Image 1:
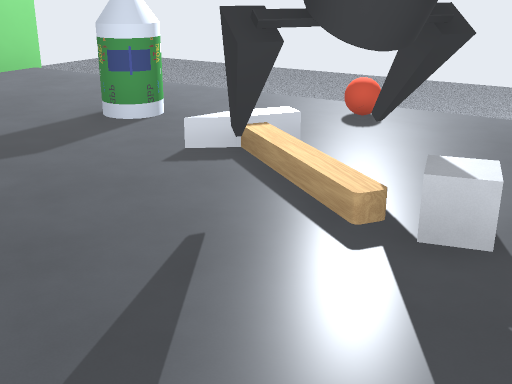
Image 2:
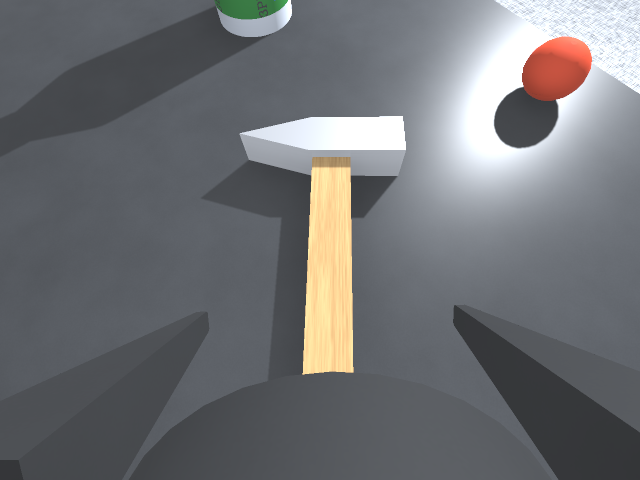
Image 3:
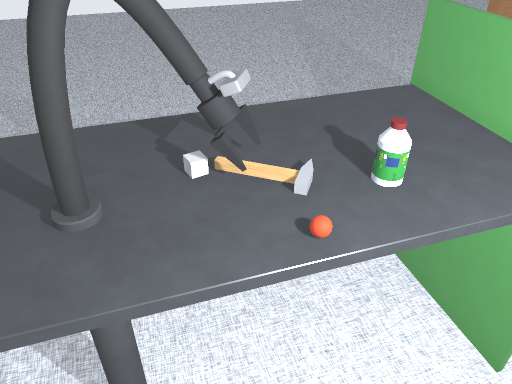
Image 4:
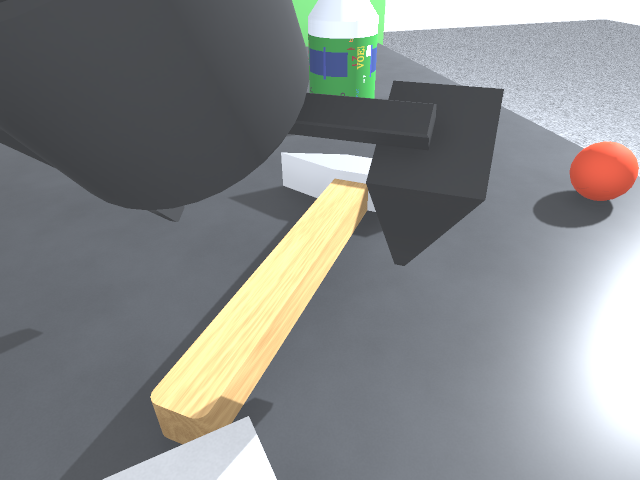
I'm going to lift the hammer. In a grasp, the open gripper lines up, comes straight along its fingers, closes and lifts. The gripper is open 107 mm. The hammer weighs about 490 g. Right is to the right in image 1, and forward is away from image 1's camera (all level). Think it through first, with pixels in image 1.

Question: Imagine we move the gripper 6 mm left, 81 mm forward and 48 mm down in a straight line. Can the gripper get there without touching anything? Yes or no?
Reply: Path of the gripper's tip: [309, 124] to [292, 157]
Height above the table: 41 mm to -7 mm
After 78 mm, a finger hits the table at [352, 148].
Answer: No
